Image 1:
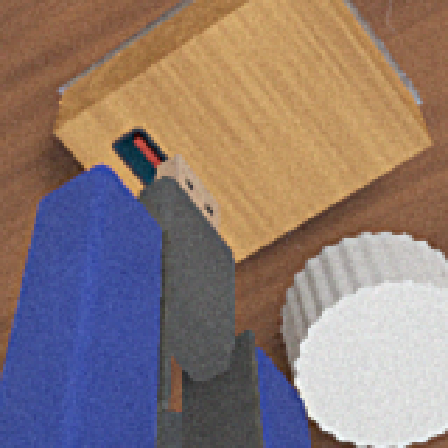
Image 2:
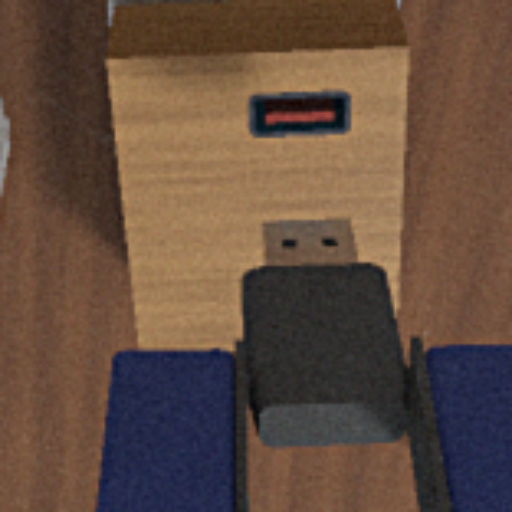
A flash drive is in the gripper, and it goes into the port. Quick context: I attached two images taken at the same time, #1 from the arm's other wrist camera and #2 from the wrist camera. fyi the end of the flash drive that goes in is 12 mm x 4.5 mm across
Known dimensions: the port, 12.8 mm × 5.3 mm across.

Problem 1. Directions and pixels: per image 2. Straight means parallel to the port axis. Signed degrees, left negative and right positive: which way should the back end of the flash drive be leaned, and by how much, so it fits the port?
-1.5°
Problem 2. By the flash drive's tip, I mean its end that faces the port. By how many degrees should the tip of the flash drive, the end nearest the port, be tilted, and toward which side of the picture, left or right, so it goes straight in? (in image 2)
1.5° to the right
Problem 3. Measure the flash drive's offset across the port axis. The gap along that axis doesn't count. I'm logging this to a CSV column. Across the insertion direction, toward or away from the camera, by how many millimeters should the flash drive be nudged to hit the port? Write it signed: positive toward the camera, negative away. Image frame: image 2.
9
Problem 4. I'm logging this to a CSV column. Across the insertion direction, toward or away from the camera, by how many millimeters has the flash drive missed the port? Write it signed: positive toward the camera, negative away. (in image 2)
-9
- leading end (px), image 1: (188, 186)
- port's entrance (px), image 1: (148, 163)
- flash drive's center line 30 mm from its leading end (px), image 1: (182, 295)
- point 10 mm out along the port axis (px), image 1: (146, 192)
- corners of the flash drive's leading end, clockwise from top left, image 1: (156, 166), (179, 152), (220, 206), (198, 219)
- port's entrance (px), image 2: (299, 114)
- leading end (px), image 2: (305, 232)
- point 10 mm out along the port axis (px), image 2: (303, 151)
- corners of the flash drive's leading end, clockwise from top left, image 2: (261, 220), (350, 217), (349, 244), (261, 247)
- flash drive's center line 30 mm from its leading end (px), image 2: (326, 377)
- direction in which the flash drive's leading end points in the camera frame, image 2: [-0.05, -0.61, 0.79]
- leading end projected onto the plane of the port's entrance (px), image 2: (299, 167)
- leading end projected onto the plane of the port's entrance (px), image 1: (189, 138)
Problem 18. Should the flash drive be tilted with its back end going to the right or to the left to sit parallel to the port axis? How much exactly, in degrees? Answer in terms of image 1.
right, 1.4°
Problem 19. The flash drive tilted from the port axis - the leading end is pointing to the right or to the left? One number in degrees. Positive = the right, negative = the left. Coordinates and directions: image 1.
1.4
